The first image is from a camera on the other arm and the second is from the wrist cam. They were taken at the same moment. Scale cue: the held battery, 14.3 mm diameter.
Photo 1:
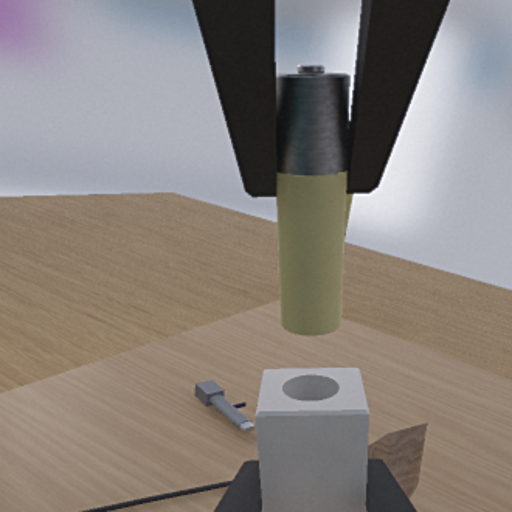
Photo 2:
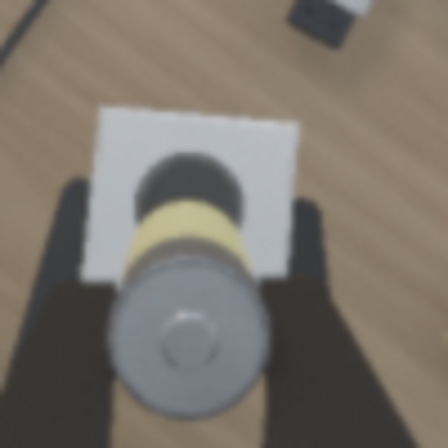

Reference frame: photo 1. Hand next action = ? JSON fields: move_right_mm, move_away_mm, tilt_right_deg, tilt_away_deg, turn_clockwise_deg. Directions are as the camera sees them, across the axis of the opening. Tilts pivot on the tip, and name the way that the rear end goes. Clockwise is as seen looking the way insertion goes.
{"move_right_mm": -0.3, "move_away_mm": 6.5, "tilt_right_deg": -1, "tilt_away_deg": 6, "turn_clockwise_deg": 0}
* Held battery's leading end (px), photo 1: (311, 323)
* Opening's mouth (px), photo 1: (310, 387)
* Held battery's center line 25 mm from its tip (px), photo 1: (311, 214)
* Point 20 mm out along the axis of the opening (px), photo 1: (309, 315)
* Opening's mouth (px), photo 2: (189, 207)
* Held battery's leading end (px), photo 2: (186, 260)
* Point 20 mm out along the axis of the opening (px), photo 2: (188, 206)
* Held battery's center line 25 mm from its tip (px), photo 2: (187, 293)
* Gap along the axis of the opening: 20.4 mm
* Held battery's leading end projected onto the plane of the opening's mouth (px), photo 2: (187, 255)
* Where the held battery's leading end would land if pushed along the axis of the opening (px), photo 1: (312, 399)
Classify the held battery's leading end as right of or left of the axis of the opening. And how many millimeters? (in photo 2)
0.2 mm left
